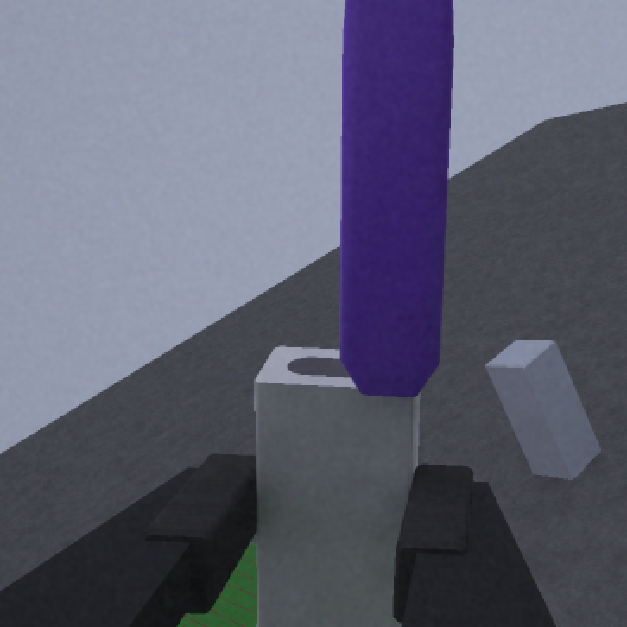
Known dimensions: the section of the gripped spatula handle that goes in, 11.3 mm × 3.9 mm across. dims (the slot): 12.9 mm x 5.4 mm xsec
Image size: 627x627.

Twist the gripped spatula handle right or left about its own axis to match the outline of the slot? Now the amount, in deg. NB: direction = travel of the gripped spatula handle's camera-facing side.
1° right

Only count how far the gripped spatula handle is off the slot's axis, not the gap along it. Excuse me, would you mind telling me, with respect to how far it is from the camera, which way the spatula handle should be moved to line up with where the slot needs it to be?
Farther from the camera
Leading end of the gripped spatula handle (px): (389, 391)
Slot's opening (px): (341, 367)
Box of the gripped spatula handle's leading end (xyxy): [359, 385, 418, 397]
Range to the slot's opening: 12.0 cm
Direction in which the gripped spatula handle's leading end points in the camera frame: [-0.06, 0.96, 0.29]
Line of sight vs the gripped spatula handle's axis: 63°
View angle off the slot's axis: 66°

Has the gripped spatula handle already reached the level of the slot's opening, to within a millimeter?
Yes
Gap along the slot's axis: 0 mm
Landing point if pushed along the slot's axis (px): (389, 392)
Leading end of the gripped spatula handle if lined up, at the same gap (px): (341, 366)
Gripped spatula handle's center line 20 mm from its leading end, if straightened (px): (393, 222)
